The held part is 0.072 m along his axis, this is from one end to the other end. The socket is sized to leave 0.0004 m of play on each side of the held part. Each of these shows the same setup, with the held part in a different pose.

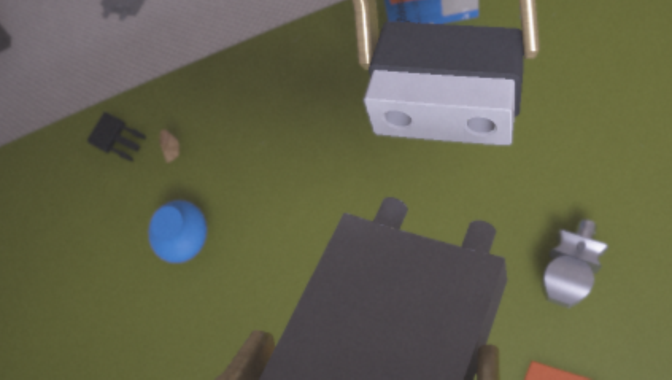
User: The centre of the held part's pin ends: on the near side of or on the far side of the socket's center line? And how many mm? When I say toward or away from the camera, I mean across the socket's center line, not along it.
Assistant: Far side, 1 mm
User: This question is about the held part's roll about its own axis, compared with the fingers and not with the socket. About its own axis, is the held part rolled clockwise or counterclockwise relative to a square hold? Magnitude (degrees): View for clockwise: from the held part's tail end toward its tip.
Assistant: Counterclockwise, 3 deg
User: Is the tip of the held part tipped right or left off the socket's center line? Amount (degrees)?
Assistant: Right, 11 deg

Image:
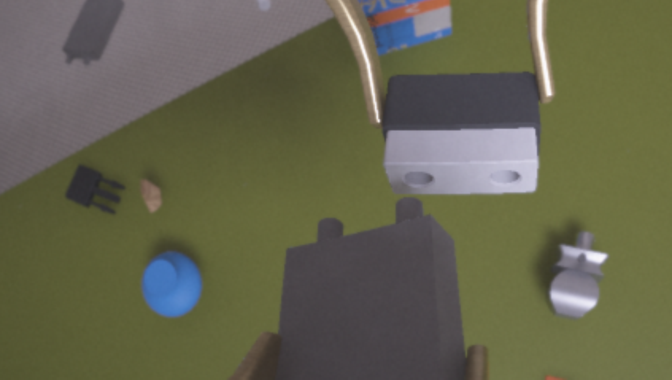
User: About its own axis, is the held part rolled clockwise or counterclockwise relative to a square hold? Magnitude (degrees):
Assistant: Counterclockwise, 19 deg
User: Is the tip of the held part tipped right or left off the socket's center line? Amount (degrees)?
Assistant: Left, 5 deg

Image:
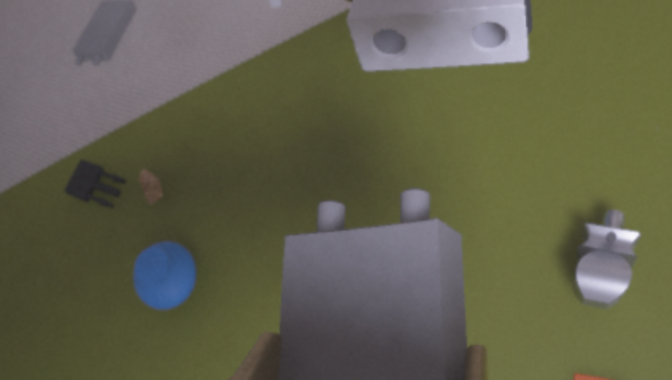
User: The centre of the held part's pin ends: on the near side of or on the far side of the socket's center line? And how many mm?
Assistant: Far side, 33 mm
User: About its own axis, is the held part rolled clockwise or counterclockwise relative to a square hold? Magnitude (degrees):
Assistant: Counterclockwise, 17 deg
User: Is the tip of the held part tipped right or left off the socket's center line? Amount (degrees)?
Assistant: Left, 7 deg

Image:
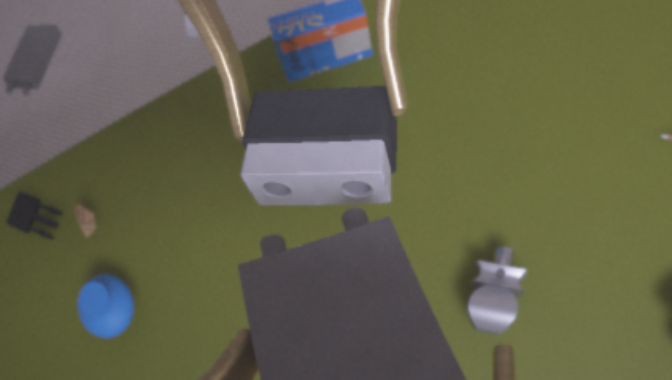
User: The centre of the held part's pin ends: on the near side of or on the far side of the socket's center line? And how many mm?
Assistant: 0 mm
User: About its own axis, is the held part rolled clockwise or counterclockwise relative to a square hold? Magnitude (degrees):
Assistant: Counterclockwise, 2 deg
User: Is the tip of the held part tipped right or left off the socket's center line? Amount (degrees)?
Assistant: Left, 16 deg

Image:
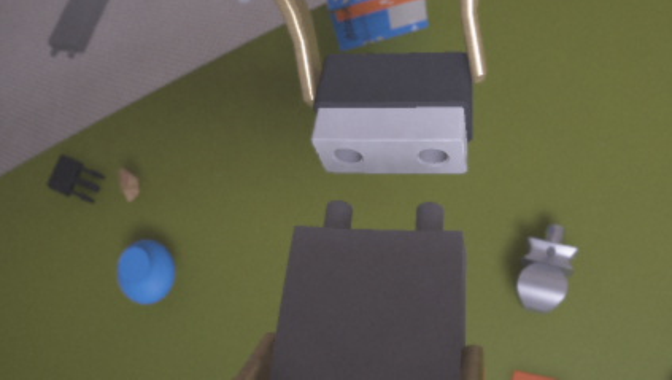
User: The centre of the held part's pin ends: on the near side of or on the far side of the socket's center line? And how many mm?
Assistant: 0 mm
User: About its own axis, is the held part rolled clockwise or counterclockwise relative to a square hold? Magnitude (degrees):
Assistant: 0 deg
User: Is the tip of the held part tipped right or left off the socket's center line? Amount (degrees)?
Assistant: 0 deg

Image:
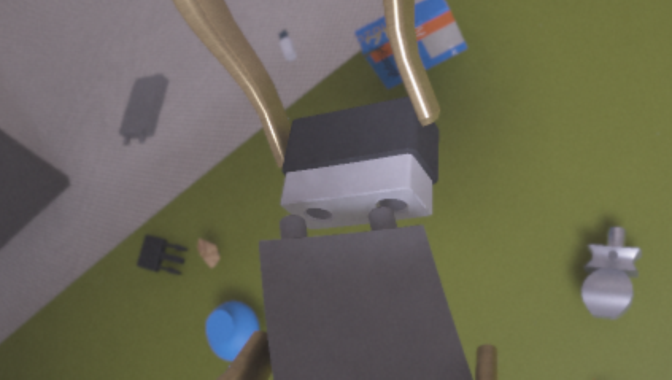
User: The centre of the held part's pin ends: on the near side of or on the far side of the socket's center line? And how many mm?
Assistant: Near side, 7 mm
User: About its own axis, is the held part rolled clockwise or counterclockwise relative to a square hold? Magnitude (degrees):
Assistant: Clockwise, 13 deg
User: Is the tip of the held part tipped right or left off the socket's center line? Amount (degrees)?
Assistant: Left, 14 deg

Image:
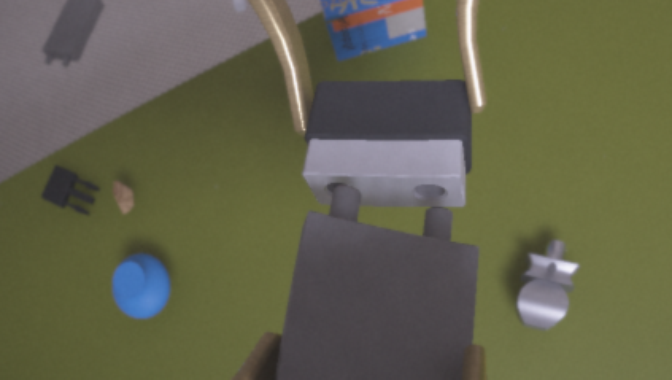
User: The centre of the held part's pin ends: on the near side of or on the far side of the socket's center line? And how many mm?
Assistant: Near side, 4 mm
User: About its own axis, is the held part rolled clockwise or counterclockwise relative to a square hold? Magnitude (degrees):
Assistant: Clockwise, 24 deg
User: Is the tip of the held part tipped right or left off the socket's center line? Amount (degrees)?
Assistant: Right, 3 deg

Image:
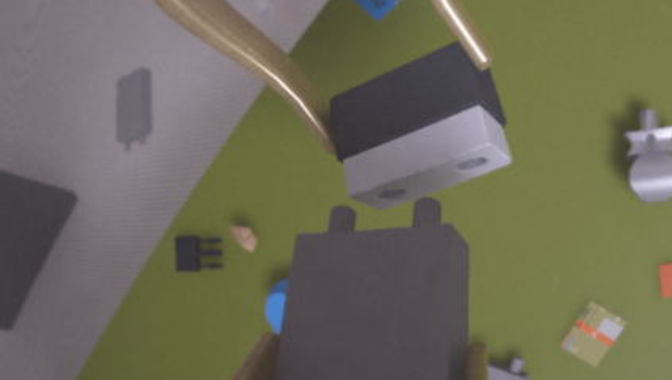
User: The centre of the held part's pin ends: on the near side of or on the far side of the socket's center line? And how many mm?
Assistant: Far side, 2 mm
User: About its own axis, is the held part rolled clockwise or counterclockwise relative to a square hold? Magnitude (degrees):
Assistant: Counterclockwise, 14 deg
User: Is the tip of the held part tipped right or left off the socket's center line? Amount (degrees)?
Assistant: Right, 14 deg
